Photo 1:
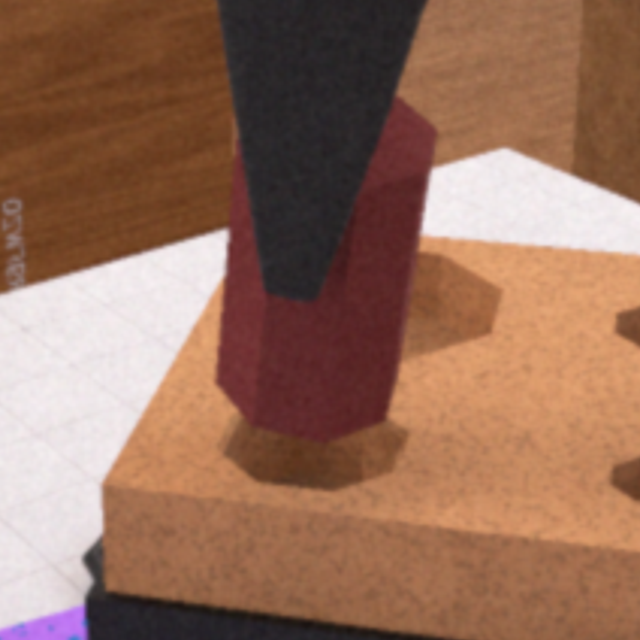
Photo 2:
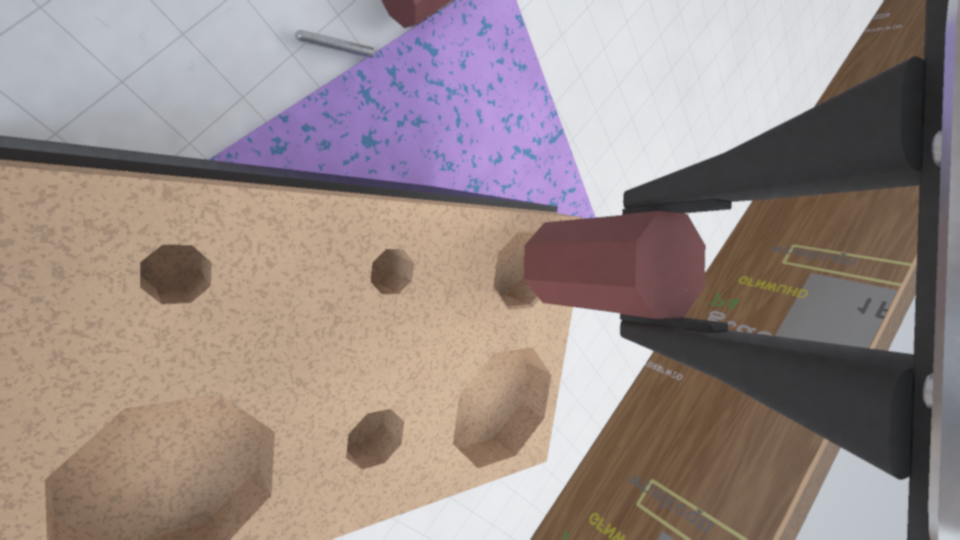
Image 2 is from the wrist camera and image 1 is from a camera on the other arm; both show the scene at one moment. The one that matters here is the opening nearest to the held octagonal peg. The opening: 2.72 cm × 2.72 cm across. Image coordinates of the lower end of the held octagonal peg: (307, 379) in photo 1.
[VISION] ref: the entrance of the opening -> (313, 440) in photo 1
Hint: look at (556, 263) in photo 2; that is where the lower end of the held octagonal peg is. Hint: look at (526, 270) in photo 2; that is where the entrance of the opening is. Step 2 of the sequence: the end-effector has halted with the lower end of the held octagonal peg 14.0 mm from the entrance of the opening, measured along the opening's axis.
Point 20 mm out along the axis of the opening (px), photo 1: (314, 328)
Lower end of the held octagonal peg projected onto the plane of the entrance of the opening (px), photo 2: (528, 254)
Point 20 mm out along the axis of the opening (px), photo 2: (567, 283)

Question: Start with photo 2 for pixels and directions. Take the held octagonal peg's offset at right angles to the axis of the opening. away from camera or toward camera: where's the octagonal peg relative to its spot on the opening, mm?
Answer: toward camera, 1 mm

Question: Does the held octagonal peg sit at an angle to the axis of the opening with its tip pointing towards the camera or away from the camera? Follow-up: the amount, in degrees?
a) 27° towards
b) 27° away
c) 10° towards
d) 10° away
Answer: d
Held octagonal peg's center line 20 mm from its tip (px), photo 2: (599, 263)
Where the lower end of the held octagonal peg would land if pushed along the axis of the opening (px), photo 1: (306, 458)

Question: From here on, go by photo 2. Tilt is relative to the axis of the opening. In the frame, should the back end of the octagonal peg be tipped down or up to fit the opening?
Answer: down
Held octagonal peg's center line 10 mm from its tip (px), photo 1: (313, 329)
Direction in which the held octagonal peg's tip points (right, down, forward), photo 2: [-0.51, -0.03, 0.86]

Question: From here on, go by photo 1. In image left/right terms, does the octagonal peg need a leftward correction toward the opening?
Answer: No

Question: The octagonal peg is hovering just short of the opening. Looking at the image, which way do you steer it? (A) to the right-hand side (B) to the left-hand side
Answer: A

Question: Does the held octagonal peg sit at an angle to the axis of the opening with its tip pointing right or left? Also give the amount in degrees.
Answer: 5° left

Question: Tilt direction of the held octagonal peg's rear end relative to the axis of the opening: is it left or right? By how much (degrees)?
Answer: 5° right
